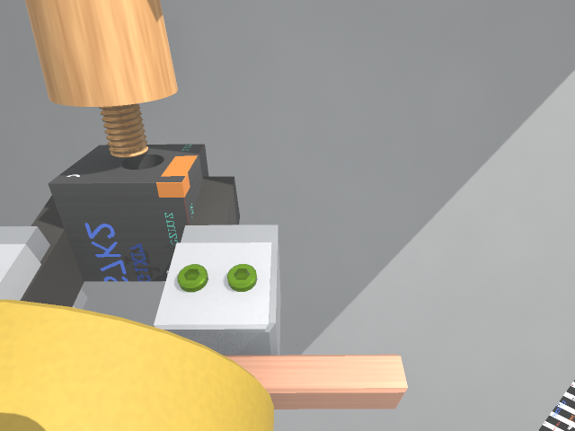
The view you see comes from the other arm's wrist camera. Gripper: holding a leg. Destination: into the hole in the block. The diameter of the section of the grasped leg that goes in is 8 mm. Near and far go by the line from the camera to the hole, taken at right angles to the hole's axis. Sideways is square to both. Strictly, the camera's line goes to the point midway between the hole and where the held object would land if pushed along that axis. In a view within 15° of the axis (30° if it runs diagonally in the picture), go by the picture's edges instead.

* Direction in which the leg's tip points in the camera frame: [-0.01, 0.87, 0.50]
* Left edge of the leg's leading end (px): (110, 154)
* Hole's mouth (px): (142, 161)
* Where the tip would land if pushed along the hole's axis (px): (131, 160)
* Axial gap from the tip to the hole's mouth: 2.1 mm
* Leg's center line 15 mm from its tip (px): (113, 79)

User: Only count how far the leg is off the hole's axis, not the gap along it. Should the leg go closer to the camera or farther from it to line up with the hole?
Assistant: Closer

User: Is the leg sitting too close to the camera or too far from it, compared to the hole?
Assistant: Too far
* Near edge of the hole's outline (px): (144, 168)
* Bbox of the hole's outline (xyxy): [120, 154, 164, 169]
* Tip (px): (129, 151)
